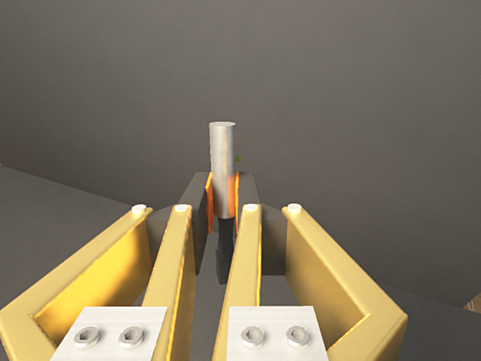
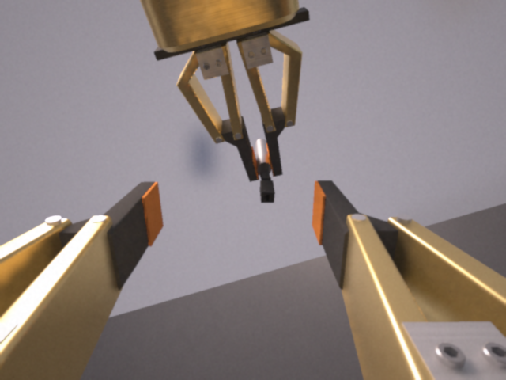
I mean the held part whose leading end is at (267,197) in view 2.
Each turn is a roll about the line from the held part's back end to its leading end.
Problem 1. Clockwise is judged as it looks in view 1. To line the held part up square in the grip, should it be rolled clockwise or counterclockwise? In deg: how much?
clockwise, 16 deg

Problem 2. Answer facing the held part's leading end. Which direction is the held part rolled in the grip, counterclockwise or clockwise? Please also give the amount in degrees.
clockwise, 16 deg
